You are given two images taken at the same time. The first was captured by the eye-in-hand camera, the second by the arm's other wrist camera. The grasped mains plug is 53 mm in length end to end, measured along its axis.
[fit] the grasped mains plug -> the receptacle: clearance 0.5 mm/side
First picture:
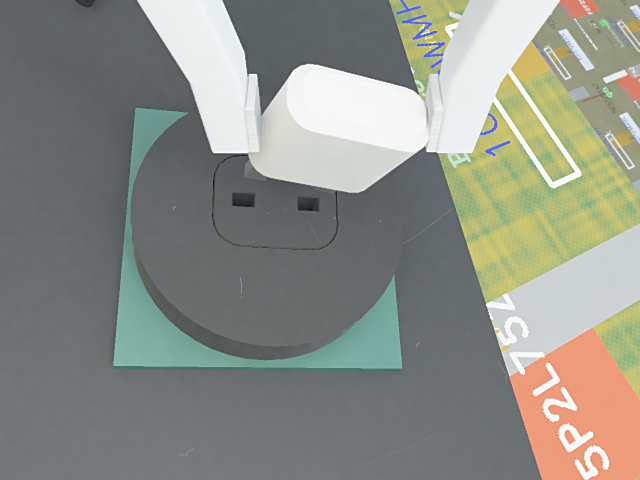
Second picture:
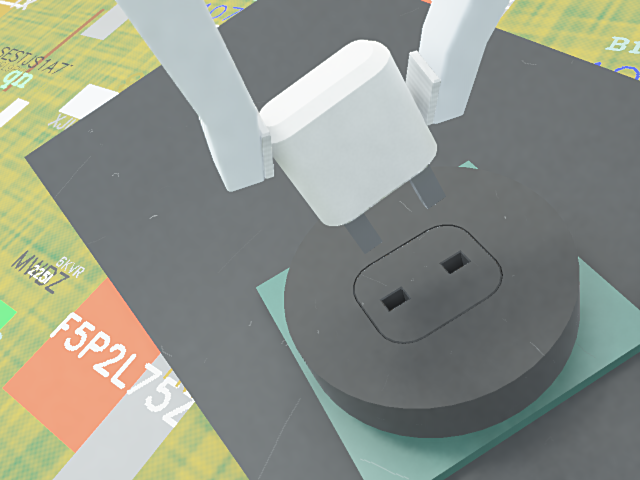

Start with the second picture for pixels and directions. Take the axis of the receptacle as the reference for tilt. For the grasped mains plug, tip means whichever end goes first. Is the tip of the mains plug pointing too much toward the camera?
Yes
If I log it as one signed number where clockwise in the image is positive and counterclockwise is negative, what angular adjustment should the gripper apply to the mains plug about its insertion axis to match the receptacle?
-3°
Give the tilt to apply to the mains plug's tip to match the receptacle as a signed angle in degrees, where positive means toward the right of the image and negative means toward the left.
-11°
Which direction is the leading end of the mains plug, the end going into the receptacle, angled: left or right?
right
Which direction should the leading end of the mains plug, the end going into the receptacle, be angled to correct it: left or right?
left
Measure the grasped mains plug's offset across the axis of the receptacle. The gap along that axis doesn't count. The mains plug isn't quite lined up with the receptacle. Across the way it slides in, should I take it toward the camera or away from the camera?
toward
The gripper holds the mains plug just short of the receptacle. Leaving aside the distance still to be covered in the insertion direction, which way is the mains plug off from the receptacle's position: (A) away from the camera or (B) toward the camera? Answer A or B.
A
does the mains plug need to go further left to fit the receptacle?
no
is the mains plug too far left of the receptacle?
yes
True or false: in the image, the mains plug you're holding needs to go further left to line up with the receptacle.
False
